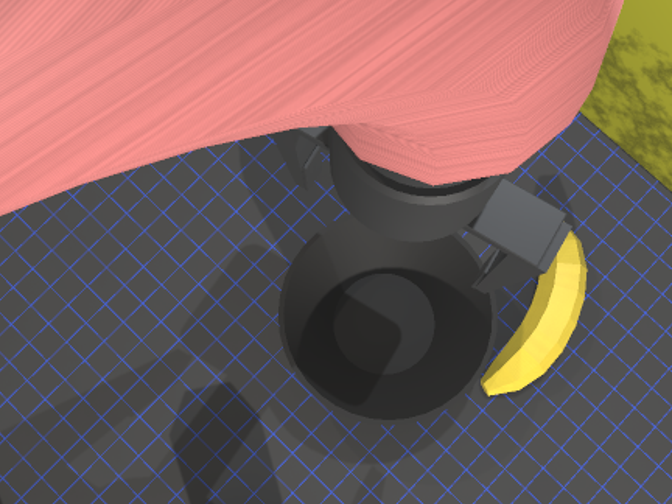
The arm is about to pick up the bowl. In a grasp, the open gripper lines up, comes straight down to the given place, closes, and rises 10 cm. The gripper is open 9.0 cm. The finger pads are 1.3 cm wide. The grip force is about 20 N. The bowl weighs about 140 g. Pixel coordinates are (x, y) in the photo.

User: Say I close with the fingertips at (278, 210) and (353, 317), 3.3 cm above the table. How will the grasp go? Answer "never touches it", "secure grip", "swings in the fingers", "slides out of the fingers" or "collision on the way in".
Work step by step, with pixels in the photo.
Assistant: Way in: clear.
The fingers overlap it by 2.2 cm from their tips.
Width at the pads: 2.0 cm
Once gripped, the pads press on it about 30° from head-on.
Weight: about 140 g
Center of mass: (385, 319), 6.3 cm horizontally from the middle of where it's gripped
That's more twist than the pads can resist.
Answer: swings in the fingers
